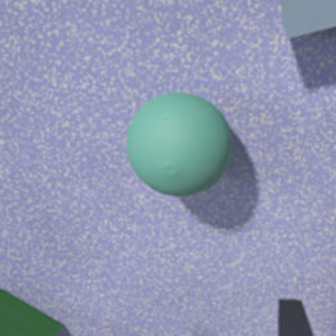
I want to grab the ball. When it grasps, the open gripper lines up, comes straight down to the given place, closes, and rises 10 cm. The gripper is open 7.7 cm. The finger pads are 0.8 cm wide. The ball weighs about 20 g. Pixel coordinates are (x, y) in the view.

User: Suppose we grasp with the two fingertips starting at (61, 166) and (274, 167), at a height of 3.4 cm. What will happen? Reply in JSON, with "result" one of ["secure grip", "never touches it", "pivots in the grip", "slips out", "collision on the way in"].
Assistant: {"result": "slips out"}
